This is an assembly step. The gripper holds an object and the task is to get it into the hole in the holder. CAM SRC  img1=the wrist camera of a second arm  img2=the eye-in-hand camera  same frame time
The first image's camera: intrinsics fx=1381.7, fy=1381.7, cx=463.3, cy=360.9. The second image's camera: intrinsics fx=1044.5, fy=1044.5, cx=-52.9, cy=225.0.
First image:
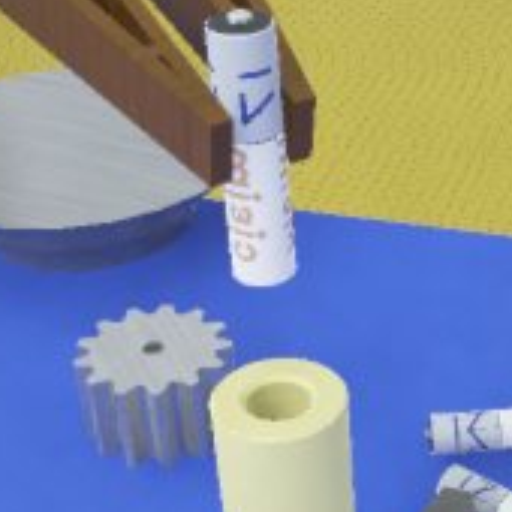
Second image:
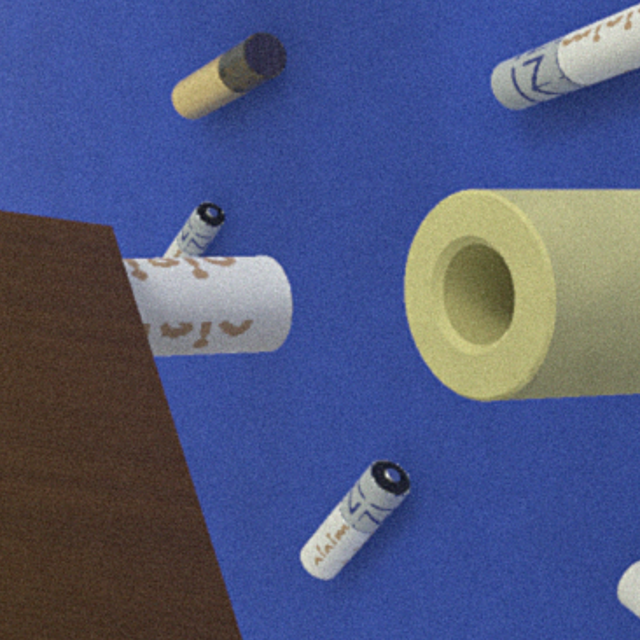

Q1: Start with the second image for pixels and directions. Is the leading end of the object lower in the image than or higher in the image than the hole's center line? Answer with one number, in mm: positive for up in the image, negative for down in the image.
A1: 0
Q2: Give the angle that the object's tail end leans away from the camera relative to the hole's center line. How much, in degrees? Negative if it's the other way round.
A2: 0
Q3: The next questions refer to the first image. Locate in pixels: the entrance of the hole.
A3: (278, 397)
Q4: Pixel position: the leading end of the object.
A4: (265, 271)
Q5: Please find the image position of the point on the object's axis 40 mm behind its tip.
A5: (242, 46)
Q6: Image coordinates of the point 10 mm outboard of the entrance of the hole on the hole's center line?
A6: (274, 351)
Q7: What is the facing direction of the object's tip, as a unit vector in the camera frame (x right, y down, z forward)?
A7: [0.00, 0.81, 0.58]
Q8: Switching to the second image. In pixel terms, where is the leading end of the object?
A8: (269, 303)
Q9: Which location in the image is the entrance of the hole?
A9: (470, 294)
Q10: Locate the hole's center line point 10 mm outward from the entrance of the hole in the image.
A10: (394, 296)
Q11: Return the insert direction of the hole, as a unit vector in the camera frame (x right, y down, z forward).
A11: [0.98, -0.01, 0.22]
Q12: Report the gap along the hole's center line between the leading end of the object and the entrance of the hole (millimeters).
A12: 26 mm
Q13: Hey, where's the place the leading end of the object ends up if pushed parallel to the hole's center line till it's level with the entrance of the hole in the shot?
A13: (473, 298)
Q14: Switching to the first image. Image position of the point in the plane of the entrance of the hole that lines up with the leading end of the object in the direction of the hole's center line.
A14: (276, 395)
